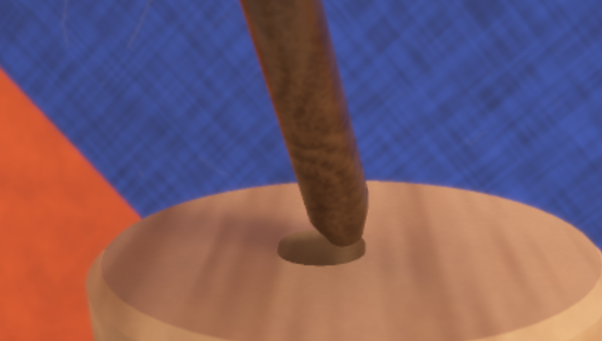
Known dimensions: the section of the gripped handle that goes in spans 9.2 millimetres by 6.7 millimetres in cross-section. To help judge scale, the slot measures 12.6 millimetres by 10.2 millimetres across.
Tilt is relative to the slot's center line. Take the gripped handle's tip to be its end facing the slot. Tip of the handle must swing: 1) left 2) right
1
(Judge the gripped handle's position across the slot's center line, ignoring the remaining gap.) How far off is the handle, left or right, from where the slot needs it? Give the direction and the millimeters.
2.8 mm right
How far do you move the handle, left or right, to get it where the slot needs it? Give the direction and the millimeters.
2.8 mm left
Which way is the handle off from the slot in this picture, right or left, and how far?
Right, 2.8 mm
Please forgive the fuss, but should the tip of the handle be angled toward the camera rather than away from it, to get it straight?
Yes
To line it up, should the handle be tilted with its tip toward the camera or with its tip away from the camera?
Tilt it 24° with its tip toward the camera.
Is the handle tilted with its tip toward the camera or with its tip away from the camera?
It's tilted 24° with its tip away from the camera.
